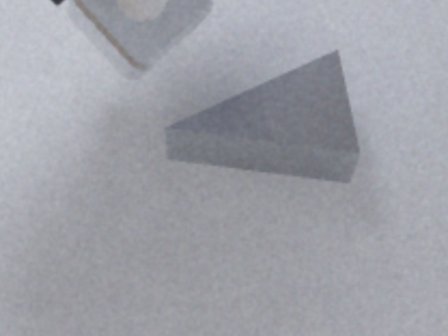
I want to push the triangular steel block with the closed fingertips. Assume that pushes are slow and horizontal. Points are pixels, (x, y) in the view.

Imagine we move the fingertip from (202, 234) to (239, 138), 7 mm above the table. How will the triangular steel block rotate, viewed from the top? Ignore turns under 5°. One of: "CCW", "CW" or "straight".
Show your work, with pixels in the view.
In the view, it goes mostly up.
The center of mass is at (285, 126). Projected to the push's height, it's at (283, 136).
The push's line passes left of the center of mass.
Pushing up, left of the center of mass, turns it clockwise.
Answer: CW
